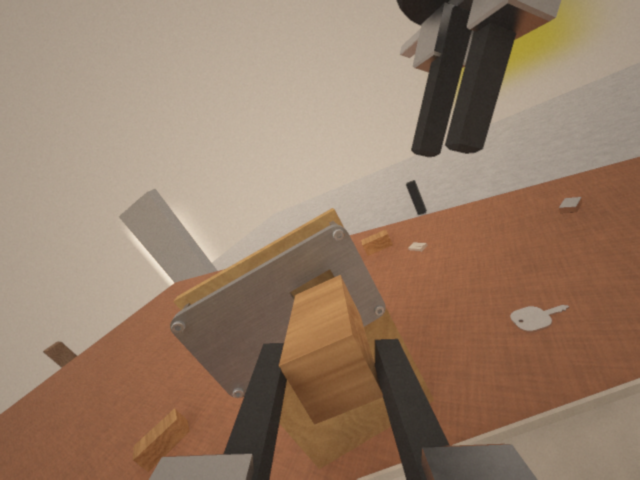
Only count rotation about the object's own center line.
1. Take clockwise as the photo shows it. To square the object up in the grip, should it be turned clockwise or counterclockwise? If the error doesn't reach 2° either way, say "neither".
clockwise
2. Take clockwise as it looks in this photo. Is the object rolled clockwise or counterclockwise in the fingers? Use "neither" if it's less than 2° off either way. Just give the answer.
counterclockwise
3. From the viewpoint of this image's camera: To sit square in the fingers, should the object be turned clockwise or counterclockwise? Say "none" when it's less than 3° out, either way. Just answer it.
clockwise
